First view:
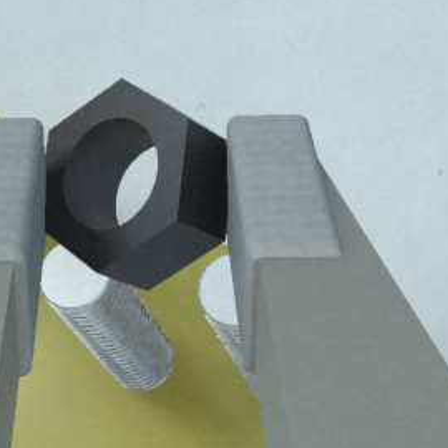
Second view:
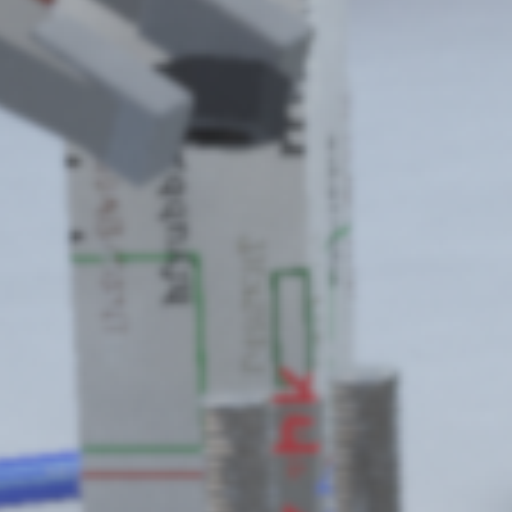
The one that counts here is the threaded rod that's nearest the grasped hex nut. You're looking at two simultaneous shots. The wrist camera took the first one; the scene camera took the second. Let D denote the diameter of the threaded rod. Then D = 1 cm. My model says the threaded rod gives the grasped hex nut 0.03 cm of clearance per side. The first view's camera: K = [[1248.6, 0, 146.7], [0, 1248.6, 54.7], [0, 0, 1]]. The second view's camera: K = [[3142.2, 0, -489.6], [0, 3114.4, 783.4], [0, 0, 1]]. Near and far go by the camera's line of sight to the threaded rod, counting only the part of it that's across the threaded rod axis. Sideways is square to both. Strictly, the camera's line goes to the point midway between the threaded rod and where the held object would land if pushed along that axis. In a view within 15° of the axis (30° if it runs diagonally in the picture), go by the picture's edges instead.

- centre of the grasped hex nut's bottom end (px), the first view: (160, 196)
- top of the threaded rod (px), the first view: (236, 288)
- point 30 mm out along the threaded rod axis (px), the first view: (180, 180)
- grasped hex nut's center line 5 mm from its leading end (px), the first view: (131, 182)
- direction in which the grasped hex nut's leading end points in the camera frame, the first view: [0.56, 0.34, 0.76]
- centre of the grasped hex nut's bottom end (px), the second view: (213, 136)
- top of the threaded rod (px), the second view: (236, 394)
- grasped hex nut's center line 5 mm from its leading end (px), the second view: (218, 98)
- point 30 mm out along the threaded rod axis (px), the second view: (228, 168)
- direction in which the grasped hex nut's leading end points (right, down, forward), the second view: [-0.12, 0.99, -0.01]
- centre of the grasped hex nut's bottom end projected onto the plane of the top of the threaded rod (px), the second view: (222, 391)
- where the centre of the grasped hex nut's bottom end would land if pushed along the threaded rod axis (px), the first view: (228, 316)
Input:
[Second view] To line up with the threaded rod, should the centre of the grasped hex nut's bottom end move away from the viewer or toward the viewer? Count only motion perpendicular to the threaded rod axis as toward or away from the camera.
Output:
toward
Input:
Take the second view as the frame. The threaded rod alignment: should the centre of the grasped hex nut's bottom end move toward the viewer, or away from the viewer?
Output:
toward
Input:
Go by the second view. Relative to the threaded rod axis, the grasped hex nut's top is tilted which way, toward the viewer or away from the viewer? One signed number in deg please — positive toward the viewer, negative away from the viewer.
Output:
-19
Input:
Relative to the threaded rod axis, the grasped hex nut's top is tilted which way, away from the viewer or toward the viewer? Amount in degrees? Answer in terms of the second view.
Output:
19° away
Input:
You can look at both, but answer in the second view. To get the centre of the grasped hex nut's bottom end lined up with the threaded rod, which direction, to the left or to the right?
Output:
right
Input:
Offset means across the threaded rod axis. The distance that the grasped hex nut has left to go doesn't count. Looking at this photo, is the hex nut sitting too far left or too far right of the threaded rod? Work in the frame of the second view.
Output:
It's sitting too far left.
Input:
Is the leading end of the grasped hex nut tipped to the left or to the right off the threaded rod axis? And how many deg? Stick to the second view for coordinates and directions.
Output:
9° left
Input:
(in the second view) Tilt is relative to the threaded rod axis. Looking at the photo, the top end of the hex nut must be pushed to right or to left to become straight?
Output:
left
